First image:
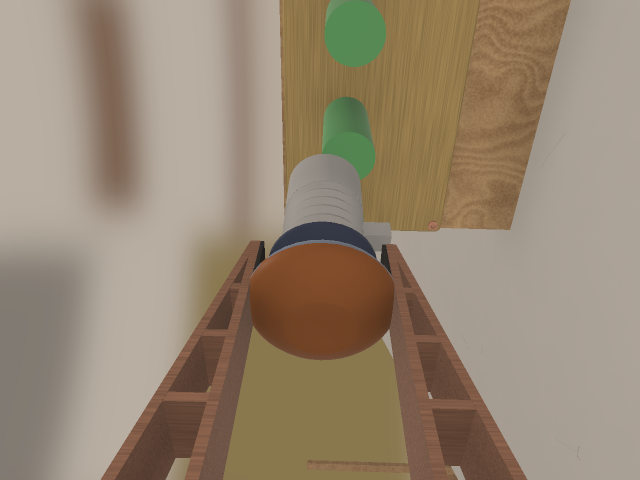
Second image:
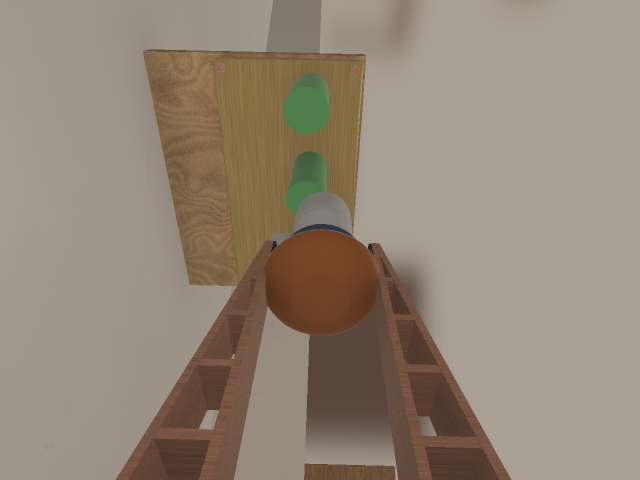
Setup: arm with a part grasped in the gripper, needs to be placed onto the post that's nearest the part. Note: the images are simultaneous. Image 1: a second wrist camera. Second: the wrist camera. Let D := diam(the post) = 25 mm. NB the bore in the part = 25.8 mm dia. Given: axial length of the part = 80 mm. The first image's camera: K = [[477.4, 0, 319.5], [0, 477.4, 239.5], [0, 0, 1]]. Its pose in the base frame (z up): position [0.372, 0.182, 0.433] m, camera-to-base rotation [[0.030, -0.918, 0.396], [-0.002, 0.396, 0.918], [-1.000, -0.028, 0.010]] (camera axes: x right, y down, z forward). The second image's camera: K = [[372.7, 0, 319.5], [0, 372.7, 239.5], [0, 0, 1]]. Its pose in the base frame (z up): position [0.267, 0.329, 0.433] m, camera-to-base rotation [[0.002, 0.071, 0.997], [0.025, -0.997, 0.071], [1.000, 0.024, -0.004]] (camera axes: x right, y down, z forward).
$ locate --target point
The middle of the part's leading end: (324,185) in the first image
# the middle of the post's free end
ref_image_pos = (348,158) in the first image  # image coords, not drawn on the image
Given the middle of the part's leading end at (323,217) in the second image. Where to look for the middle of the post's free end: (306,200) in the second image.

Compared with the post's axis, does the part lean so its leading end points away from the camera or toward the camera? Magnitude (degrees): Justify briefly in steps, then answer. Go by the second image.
Leading end at (323,217)
50 mm back along its center line: (322,260)
If it were straight, that would be at (322,270)
The difference has a component of 9.1 px toward the camera
At about 1.9 px/mm, that's 9.1 / 1.9 = 4.8 mm
Its back end leans asin(4.8 / 50) = 6° that way, so its leading end points away from the camera
Final answer: away, 6 degrees
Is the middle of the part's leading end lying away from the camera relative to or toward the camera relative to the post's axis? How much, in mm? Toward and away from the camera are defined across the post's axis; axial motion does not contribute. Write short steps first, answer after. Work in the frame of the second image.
The second image: leading end at (323,217), post at (306,200)
The first image: leading end at (324,185), post at (348,158)
Let g be the gap along the axis, d the offset away from the second image's camera, and s the offset to the right in the second image
s ≈ 10.5 mm
In the second image it looks 8.3 mm out along the axis: 0.42 g + 0.91 d - 0.05 s = 8.3
In the first image it looks 10.5 mm out along the axis: 0.38 g - 0.91 d - 0.15 s = 10.5
Solving: g = 26.1 mm, d = -2.4 mm
Final answer: toward, 2.4 mm
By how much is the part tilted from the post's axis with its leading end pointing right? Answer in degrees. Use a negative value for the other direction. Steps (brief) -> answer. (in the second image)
Leading end at (323,217)
50 mm back along its center line: (322,260)
If it were straight, that would be at (322,270)
The difference has a component of 0.9 px left
At about 2.3 px/mm, that's 0.9 / 2.3 = 0.4 mm
Its back end leans asin(0.4 / 50) = 0° that way
Final answer: 0
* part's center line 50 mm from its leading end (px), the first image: (322,262)
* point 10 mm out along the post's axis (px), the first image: (349,166)
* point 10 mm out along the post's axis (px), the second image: (305,207)
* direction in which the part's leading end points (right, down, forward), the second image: [0.02, -0.43, 0.90]
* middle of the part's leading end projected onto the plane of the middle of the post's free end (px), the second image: (323,197)
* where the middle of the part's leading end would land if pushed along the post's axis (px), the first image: (325,161)
